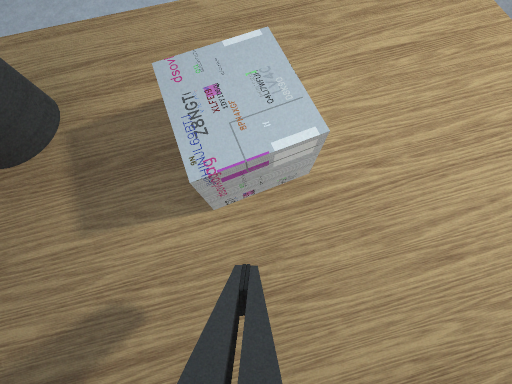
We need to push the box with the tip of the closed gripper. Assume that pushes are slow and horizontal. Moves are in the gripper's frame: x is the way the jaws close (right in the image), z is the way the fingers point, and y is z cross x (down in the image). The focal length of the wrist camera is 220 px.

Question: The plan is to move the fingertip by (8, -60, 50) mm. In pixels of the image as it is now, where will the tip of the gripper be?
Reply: (265, 140)

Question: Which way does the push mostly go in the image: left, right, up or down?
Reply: up

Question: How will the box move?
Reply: It slides, and turns counterclockwise by about 10° (seen from above).

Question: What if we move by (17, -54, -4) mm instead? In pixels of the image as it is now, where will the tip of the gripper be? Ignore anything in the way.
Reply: (287, 176)

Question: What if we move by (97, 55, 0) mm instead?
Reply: (415, 357)

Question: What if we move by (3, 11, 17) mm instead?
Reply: (254, 270)

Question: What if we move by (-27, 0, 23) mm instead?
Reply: (206, 247)

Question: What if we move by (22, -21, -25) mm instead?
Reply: (301, 282)

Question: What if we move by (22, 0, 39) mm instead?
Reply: (284, 234)

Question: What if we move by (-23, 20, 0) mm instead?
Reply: (204, 304)
